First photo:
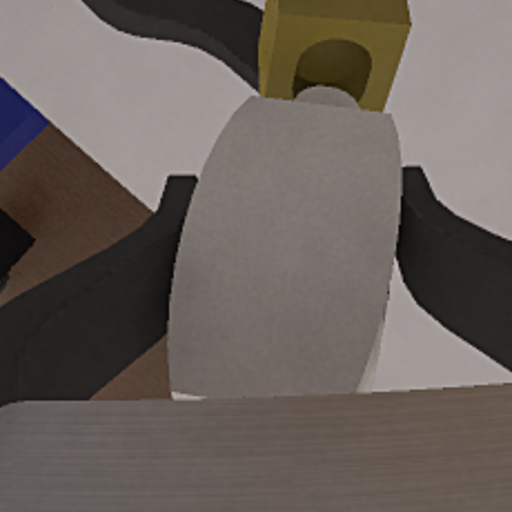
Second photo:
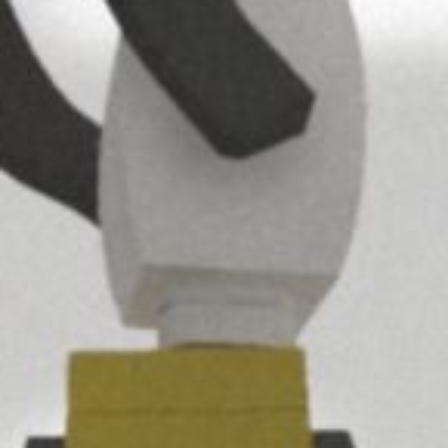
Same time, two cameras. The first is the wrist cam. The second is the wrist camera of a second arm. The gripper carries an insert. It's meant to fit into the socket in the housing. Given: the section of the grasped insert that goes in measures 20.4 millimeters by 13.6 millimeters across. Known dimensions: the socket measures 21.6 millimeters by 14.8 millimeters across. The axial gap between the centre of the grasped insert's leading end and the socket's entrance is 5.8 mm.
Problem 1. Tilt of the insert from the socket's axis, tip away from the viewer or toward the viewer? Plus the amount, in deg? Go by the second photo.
12 degrees away
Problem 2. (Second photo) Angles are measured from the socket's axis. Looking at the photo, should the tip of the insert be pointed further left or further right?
It should be pointed further right.
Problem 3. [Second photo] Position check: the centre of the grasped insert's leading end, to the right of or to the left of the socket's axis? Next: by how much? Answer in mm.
6.0 mm right
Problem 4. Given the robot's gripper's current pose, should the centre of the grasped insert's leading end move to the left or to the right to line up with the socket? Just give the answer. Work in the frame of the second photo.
left
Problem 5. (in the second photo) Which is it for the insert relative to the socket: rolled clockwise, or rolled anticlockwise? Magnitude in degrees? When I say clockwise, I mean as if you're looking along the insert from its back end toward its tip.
9 degrees anticlockwise
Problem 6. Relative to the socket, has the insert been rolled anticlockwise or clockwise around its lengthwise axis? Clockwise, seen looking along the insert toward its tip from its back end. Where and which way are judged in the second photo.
anticlockwise
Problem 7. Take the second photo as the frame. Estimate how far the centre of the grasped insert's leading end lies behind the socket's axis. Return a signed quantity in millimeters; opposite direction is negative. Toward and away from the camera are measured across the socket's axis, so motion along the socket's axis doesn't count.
-0.1
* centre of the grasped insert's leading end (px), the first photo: (326, 119)
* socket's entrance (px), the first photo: (331, 77)
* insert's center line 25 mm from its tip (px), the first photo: (305, 222)
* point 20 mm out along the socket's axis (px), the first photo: (338, 157)
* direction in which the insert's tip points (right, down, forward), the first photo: [0.16, -0.78, 0.60]
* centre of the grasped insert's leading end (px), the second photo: (226, 358)
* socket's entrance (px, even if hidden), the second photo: (186, 395)
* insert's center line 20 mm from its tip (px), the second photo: (225, 231)
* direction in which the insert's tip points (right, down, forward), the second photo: [0.00, 0.96, -0.27]
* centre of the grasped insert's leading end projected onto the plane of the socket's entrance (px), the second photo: (228, 393)
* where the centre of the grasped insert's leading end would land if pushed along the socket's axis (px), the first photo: (325, 97)
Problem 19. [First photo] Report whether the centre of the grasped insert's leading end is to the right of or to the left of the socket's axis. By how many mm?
1.6 mm left
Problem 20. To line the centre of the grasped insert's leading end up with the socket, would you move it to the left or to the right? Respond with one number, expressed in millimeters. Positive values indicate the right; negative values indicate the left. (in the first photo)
1.6
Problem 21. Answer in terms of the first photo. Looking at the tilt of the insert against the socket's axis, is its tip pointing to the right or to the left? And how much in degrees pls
12 degrees right
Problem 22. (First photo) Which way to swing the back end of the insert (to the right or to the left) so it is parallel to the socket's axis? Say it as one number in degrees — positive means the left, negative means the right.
-12
